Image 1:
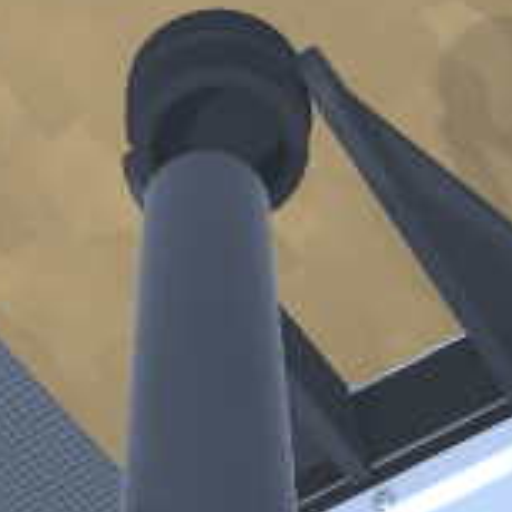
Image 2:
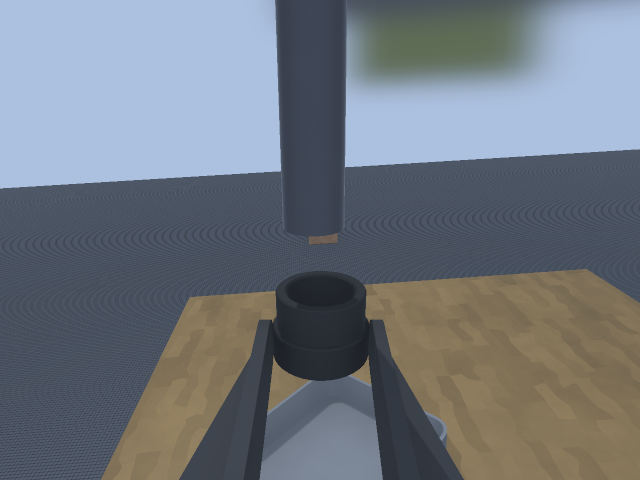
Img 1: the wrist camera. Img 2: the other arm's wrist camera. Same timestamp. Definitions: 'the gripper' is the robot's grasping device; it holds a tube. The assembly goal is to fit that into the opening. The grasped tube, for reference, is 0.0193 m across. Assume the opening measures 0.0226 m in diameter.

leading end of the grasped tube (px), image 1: [206, 208]
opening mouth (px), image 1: [221, 150]
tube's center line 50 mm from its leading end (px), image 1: [207, 390]
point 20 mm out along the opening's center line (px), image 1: [224, 206]
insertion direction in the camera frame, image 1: [-0.06, -0.49, 0.87]
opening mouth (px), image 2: [320, 289]
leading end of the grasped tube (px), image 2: [313, 226]
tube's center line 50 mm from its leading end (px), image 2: [311, 54]
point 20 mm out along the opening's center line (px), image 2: [321, 231]
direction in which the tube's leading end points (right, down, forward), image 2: [0.01, 0.95, 0.32]
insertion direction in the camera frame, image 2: [0.00, 0.94, 0.34]
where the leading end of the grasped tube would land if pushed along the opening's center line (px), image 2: [313, 286]
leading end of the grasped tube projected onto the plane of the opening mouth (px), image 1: [203, 149]
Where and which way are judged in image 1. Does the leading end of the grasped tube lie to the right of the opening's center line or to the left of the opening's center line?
left
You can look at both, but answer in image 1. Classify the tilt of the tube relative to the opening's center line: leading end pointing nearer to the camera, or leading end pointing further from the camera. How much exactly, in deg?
further, 1.0°
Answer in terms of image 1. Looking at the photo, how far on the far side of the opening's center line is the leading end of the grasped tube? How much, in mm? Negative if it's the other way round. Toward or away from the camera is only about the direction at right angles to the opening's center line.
-0.4
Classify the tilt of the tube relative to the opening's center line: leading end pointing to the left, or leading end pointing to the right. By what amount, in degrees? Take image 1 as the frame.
right, 0.9°
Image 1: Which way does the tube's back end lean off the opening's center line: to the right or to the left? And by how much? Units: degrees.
left, 0.9°
